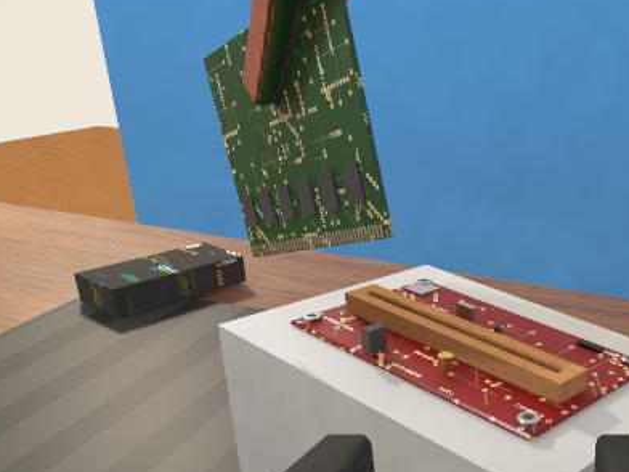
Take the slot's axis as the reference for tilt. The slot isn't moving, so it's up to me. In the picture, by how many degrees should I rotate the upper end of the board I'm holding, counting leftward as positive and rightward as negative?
-10°

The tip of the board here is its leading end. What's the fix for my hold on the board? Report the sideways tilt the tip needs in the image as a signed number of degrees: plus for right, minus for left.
-10°

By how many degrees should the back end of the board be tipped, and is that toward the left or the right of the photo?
10°, toward the right.

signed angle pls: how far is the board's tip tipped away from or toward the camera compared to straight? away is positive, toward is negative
-16°

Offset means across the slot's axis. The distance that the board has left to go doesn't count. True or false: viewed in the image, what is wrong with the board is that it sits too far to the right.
False

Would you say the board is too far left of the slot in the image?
Yes

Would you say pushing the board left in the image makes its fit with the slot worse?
Yes
